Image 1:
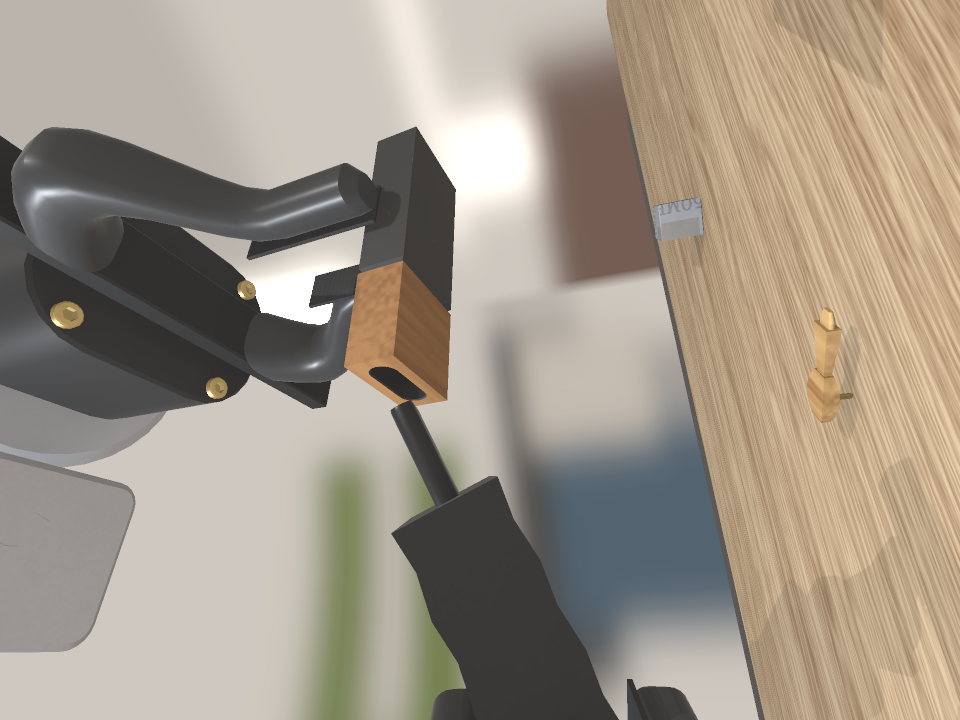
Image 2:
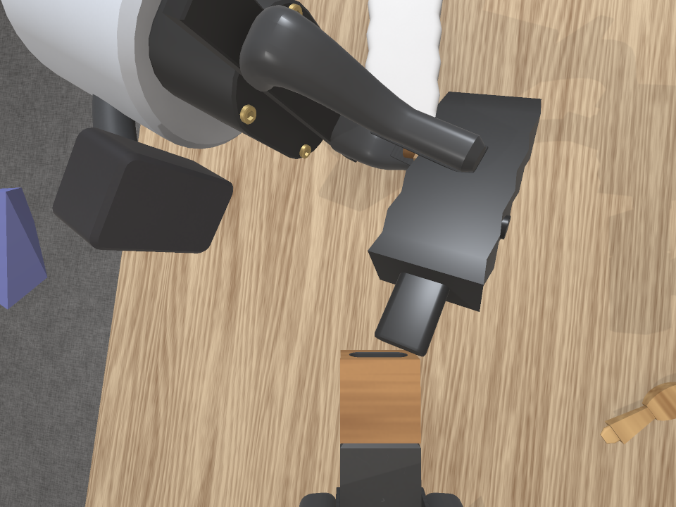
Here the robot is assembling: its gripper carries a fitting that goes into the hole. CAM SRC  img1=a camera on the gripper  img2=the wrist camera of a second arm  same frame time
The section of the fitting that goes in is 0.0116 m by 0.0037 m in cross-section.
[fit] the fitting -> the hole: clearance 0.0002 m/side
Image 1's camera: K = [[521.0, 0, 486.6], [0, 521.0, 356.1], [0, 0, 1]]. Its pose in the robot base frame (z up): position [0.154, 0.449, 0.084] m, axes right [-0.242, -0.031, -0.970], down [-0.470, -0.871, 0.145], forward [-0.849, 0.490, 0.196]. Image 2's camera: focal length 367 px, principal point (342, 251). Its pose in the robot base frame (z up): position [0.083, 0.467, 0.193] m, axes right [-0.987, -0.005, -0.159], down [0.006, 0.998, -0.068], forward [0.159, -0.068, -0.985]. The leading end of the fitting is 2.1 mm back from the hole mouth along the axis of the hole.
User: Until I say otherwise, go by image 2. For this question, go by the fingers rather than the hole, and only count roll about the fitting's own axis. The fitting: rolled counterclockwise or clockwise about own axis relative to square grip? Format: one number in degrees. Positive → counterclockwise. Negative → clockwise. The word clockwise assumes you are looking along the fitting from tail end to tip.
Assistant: -4

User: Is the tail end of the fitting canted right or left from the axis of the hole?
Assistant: right

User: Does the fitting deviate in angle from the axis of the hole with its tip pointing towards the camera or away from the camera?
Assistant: towards

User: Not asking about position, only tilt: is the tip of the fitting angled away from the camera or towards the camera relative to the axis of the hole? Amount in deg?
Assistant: 24 degrees towards

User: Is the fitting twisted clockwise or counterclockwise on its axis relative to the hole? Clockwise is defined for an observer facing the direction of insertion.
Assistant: clockwise

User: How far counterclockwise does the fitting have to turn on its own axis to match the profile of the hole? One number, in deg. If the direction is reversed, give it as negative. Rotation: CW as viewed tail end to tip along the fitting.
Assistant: 21

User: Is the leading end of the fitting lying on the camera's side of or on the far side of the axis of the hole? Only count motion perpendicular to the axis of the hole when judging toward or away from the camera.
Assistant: camera's side

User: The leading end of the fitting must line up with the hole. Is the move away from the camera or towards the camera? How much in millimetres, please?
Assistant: 0.9 mm away
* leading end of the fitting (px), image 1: (404, 409)
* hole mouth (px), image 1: (398, 384)
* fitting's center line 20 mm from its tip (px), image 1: (461, 526)
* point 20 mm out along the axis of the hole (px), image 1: (386, 519)
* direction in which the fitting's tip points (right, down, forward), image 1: [-0.46, -0.87, 0.18]
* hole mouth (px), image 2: (378, 354)
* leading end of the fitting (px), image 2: (398, 345)
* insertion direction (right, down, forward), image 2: [0.00, 1.00, -0.04]
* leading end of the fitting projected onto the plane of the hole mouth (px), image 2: (398, 356)
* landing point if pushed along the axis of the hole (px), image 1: (405, 396)
